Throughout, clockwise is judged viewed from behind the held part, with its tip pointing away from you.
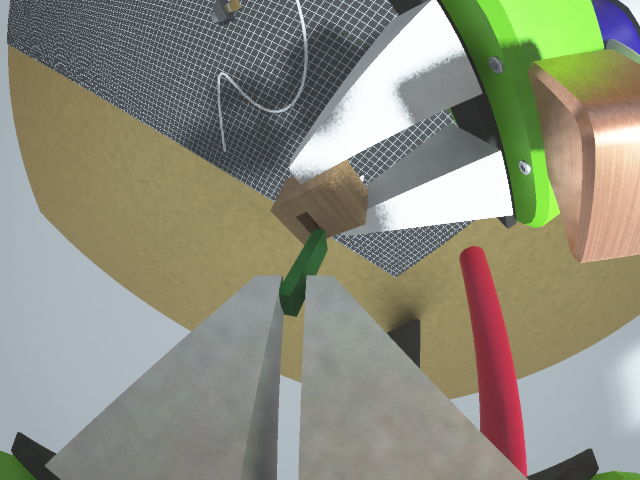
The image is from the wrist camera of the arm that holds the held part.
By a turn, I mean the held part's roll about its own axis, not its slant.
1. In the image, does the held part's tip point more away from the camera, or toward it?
away
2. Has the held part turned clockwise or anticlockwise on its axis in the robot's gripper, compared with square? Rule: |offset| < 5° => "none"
anticlockwise
